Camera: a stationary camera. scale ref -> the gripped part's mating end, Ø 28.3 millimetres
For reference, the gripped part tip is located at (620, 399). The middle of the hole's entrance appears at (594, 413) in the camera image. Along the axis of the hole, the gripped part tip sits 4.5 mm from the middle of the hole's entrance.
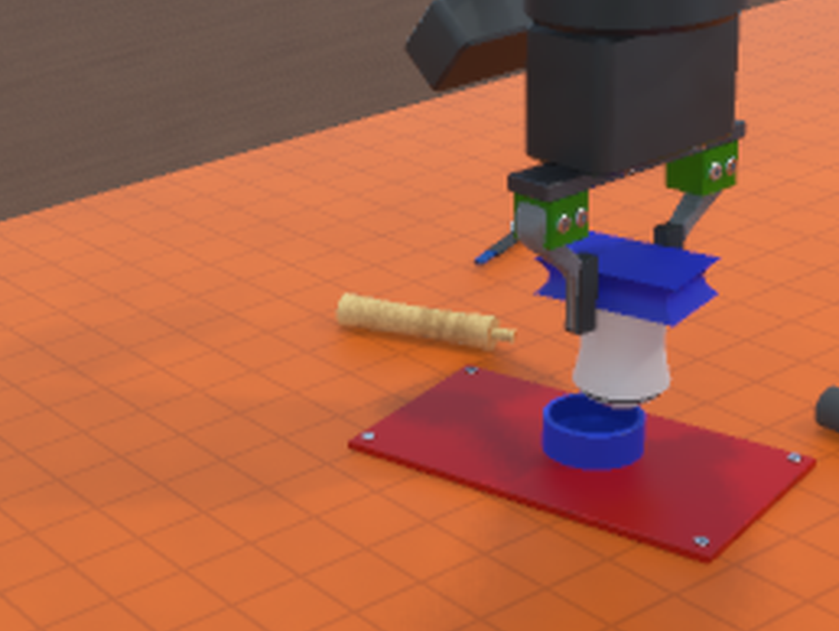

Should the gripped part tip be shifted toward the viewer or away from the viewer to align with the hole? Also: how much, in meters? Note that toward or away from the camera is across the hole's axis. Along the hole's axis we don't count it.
Can't tell exactly from this view: somewhere between 0.0070 m toward and 0.0040 m away. I'd look again from closer, or from another side.
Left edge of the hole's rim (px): (549, 411)
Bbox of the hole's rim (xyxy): [549, 394, 639, 433]
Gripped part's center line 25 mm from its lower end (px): (623, 335)
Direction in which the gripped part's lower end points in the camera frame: [0.08, 0.90, 0.42]
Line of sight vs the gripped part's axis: 64°
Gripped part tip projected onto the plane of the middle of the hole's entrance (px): (619, 411)
